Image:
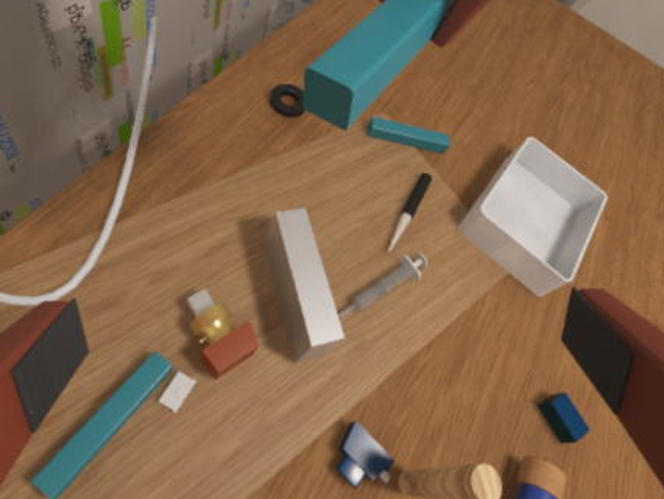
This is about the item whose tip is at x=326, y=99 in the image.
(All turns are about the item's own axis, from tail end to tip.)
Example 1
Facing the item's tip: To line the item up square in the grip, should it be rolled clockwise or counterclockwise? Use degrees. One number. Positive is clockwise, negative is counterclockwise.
12.2
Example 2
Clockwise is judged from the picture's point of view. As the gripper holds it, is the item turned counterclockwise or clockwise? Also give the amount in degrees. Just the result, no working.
Counterclockwise, 12.2°
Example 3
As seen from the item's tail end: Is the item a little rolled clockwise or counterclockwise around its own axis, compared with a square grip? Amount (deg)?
Clockwise, 12.2°
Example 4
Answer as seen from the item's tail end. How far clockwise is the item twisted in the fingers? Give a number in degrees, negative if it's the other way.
12.2
